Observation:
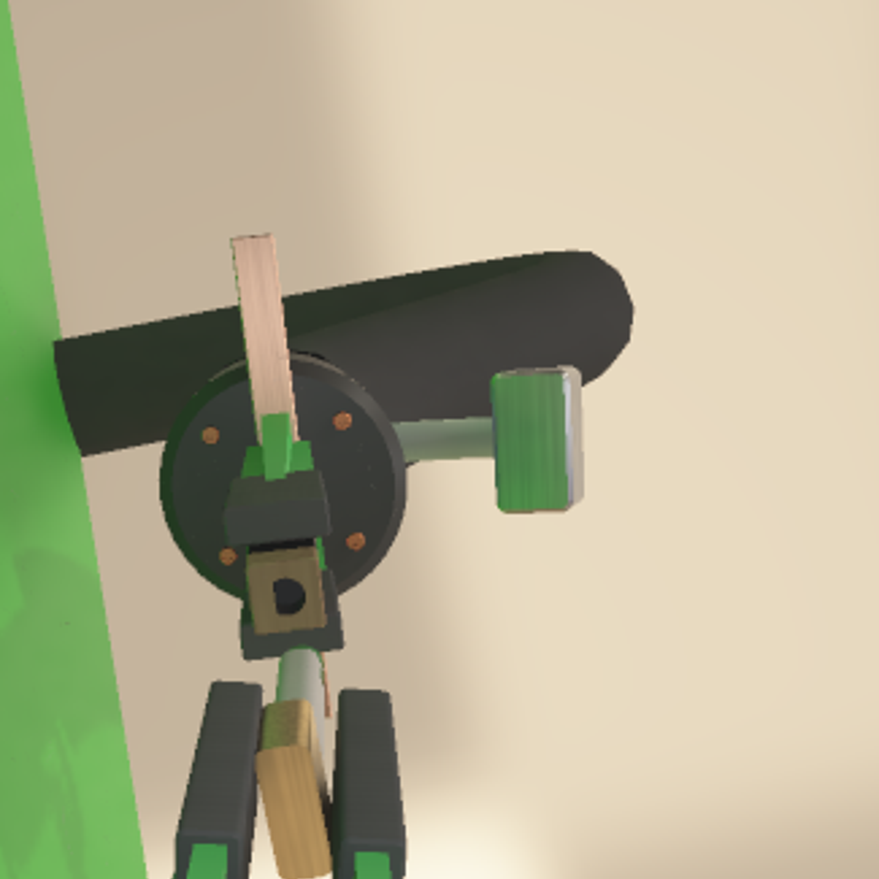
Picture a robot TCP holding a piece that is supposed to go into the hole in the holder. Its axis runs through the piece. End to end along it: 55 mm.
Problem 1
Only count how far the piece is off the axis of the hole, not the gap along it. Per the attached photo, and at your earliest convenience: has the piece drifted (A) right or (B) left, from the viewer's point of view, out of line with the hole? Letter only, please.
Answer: A
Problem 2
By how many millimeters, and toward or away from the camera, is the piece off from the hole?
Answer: 5 mm away from the camera.
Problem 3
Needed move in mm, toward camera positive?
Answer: 5 mm
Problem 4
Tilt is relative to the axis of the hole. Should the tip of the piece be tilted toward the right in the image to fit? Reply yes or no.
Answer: no
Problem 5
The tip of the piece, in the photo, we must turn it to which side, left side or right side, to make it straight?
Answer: left
